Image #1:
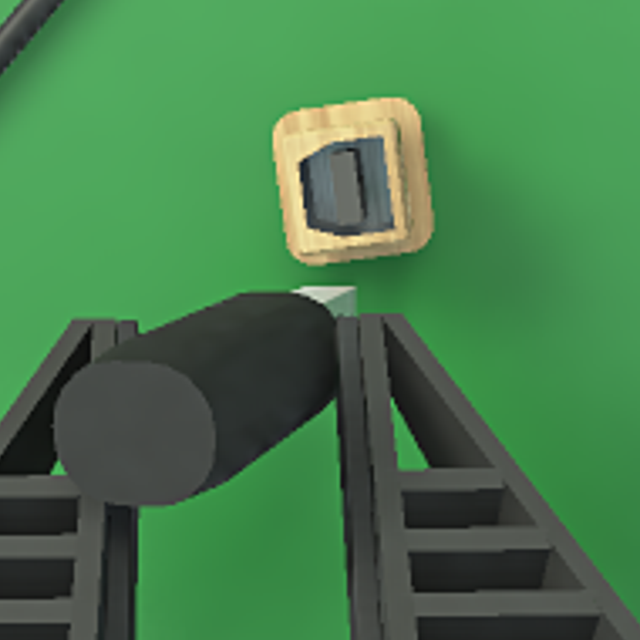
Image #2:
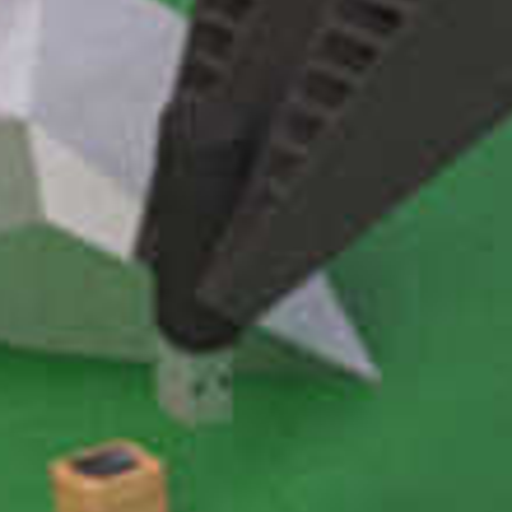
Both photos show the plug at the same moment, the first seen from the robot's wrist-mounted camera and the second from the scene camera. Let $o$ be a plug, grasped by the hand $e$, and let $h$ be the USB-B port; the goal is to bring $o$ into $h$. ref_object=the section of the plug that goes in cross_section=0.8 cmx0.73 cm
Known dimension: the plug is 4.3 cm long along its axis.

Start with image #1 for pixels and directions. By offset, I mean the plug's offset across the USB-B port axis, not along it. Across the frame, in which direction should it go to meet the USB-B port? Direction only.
right

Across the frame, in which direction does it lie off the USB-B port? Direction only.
left

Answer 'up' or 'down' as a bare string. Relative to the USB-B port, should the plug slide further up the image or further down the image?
up

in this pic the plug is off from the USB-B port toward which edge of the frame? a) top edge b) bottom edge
b

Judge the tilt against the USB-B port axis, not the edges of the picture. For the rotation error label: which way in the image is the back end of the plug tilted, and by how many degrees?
Left, 11°

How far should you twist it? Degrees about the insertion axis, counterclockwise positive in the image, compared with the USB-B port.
+7

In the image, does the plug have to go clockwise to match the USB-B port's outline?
No.
